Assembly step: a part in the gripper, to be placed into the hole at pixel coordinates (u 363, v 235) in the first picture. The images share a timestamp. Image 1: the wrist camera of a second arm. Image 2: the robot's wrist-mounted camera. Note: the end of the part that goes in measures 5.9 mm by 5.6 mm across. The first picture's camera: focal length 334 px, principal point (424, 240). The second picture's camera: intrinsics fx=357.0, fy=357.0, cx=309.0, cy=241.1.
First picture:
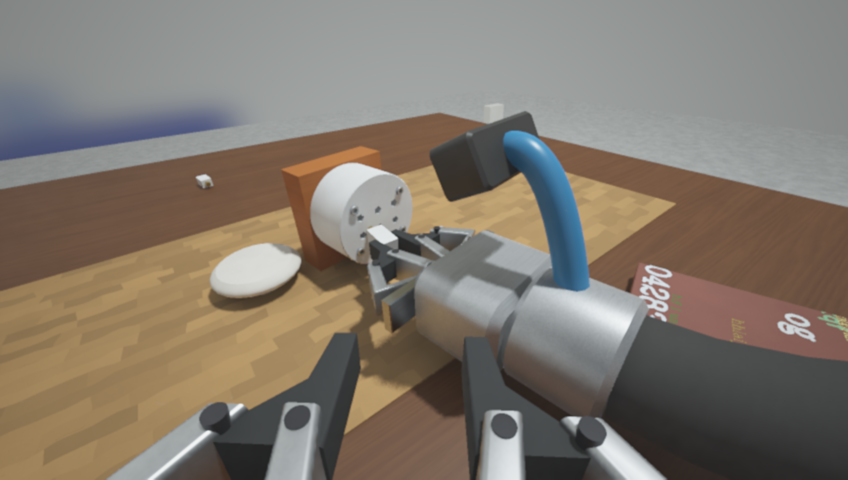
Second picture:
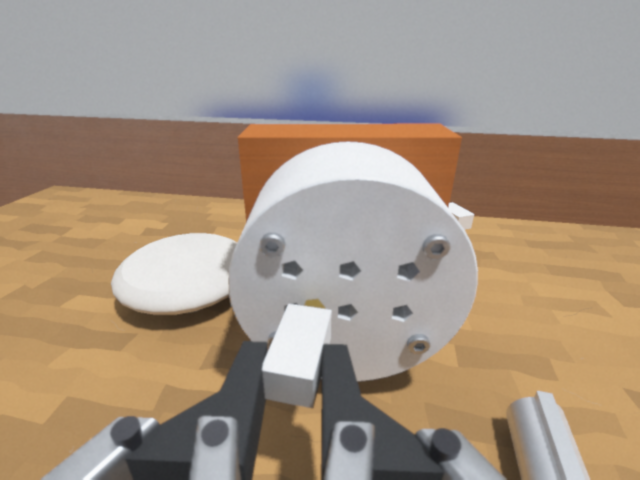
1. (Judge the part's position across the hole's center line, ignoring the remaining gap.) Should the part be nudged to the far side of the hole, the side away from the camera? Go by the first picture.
No
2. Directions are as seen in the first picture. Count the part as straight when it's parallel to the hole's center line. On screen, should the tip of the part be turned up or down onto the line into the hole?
down
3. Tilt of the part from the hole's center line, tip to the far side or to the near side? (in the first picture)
far side
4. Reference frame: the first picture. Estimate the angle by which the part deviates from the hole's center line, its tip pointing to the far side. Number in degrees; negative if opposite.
6
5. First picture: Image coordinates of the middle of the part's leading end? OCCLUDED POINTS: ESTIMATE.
(370, 229)
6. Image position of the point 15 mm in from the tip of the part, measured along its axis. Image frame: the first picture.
(381, 239)
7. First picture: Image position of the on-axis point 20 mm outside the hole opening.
(382, 245)
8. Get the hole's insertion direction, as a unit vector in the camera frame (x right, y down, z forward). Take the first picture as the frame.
[-0.74, -0.33, 0.59]
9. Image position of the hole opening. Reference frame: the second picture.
(293, 311)
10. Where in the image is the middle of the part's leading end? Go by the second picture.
(315, 305)
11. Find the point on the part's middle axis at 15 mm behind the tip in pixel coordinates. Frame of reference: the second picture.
(301, 346)
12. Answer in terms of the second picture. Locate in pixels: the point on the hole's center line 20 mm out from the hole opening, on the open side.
(286, 365)
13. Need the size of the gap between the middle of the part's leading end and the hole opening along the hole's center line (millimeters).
0.7
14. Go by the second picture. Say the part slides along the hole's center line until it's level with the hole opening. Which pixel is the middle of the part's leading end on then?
(315, 304)
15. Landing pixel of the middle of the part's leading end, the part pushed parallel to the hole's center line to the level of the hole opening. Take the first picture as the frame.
(369, 229)
